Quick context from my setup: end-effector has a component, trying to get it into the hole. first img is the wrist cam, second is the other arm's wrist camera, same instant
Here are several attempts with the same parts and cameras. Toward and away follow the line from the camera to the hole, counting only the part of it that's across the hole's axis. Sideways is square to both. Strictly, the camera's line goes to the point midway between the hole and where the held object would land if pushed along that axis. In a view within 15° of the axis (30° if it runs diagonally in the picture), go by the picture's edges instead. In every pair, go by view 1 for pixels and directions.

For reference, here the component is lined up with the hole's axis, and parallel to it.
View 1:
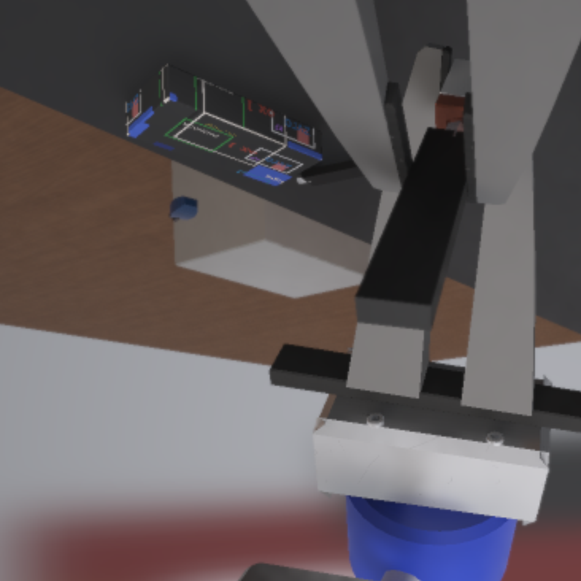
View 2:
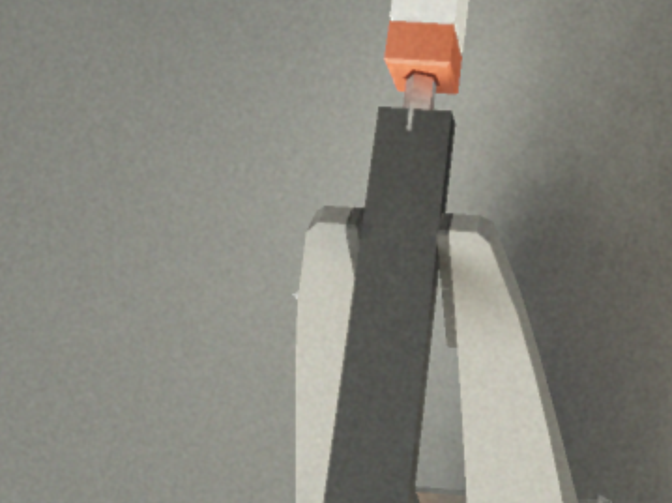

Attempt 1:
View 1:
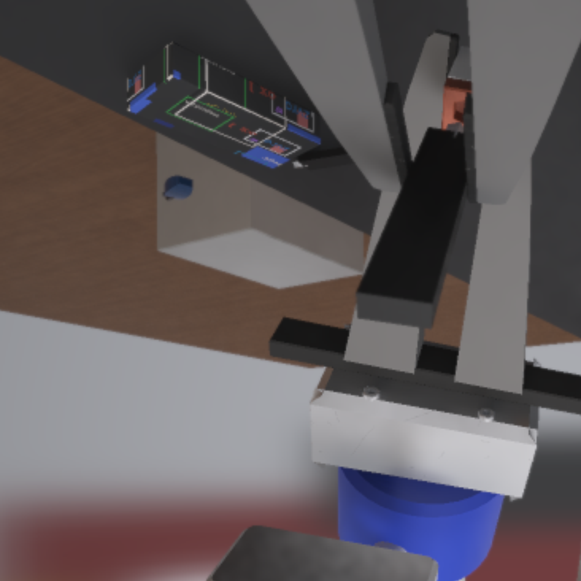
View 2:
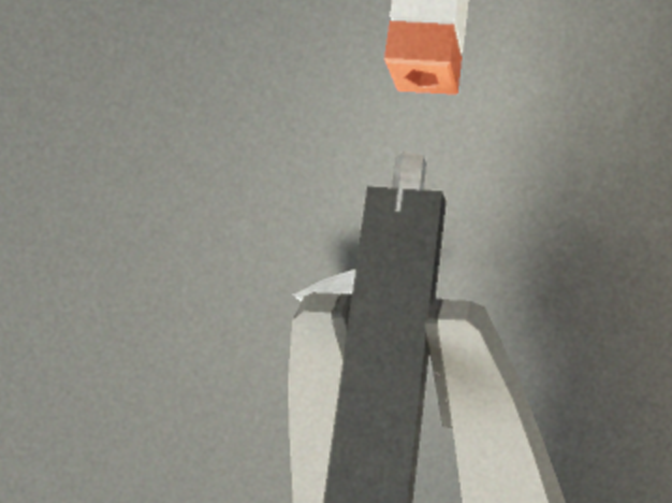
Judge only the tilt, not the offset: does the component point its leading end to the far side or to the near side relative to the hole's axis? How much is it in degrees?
0°
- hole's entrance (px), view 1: (463,112)
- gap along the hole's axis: 11.1 mm

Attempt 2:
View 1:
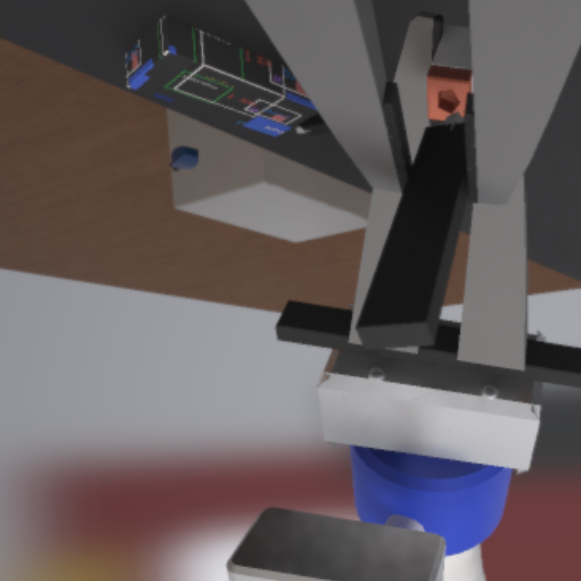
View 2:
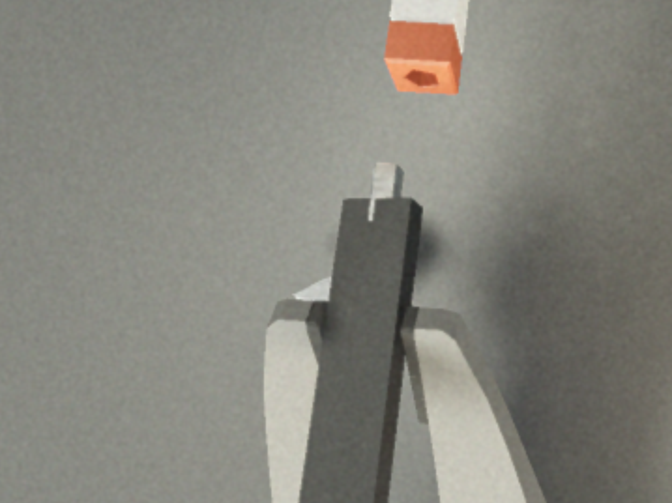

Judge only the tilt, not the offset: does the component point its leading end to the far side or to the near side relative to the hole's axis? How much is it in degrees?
0°
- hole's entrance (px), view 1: (447,101)
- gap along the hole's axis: 12.1 mm

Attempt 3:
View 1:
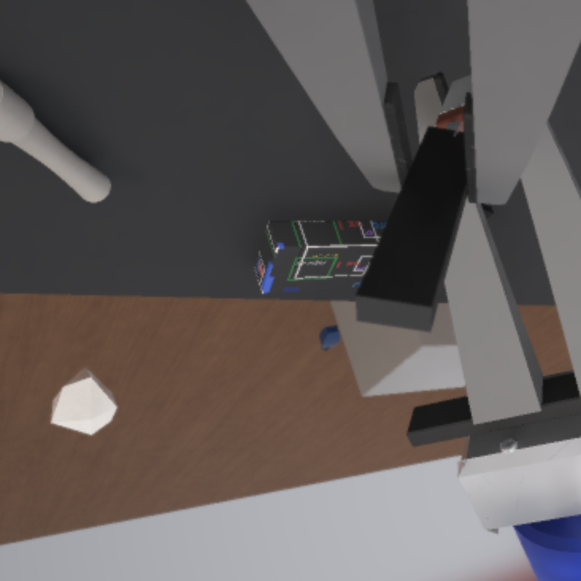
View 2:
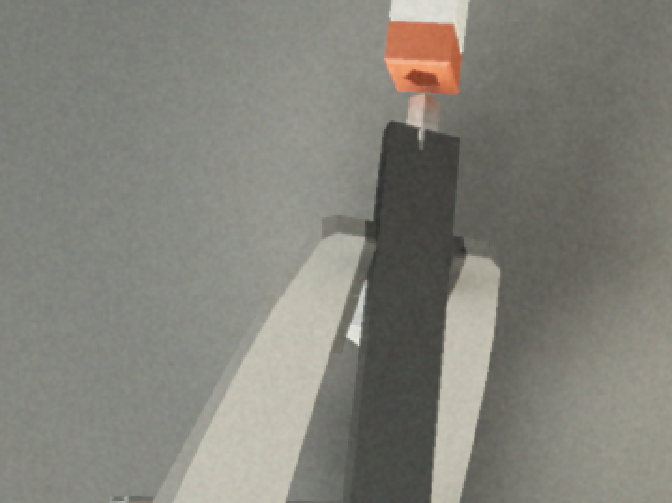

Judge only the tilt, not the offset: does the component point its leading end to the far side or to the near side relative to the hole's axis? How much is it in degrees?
near side, 2°
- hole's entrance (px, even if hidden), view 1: (463,138)
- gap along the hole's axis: 2.0 mm
